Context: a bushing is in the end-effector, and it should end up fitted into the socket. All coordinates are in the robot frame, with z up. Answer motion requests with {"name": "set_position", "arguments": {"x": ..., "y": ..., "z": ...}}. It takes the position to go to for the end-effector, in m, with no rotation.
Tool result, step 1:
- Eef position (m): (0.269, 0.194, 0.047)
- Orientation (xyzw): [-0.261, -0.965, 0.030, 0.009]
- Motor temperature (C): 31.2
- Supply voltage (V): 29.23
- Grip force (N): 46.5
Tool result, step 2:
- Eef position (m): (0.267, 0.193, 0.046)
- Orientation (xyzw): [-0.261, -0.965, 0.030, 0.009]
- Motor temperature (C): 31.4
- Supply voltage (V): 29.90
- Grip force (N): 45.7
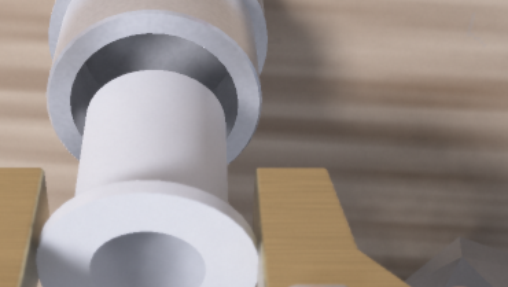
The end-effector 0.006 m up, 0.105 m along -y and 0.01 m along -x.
{"name": "set_position", "arguments": {"x": 0.257, "y": 0.088, "z": 0.052}}

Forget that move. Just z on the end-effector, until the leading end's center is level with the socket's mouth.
{"name": "set_position", "arguments": {"x": 0.267, "y": 0.193, "z": 0.043}}

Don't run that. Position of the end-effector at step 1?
(0.269, 0.194, 0.047)
